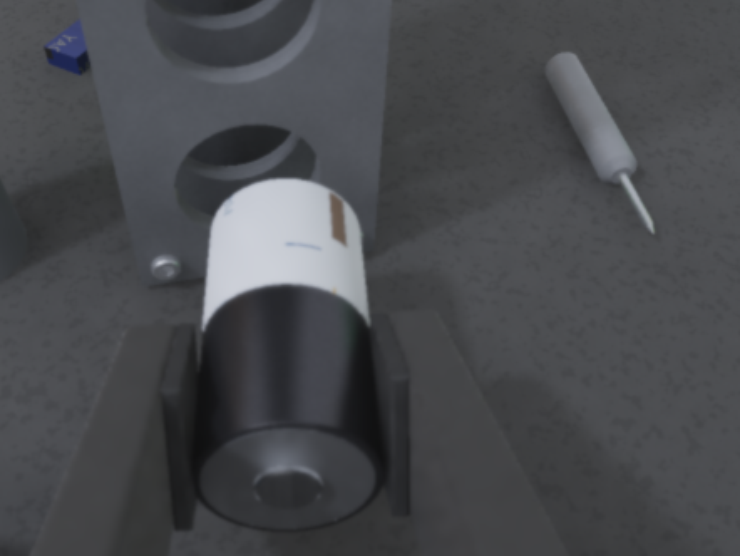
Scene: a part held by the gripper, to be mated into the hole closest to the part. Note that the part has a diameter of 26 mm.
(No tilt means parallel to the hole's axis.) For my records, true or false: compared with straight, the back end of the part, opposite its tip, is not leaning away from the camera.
True

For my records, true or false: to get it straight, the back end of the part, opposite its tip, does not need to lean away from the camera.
False

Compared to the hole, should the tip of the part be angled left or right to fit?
Left.

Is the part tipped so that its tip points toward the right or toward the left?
Its tip points toward the right.

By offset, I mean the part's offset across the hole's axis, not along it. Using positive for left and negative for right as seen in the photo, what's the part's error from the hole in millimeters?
-4.2 mm

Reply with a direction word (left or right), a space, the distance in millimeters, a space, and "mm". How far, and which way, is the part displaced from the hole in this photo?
right 4.2 mm

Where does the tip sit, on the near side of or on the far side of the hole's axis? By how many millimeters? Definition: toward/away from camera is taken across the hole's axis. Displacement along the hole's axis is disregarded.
0.4 mm to the near side

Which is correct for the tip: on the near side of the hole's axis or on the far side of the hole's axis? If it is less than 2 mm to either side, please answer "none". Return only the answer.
none
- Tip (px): (285,236)
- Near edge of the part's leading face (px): (273,178)
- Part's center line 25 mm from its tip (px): (286,343)
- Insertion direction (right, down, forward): [-0.21, -0.74, 0.64]
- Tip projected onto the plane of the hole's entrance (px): (270,176)
